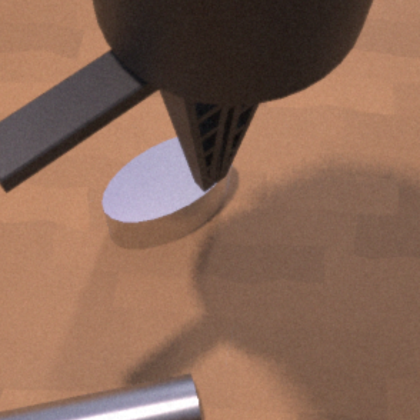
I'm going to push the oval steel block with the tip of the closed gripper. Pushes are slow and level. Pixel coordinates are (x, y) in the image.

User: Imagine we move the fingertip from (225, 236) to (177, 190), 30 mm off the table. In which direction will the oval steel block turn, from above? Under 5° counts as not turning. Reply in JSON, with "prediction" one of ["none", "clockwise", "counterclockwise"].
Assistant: {"prediction": "none"}
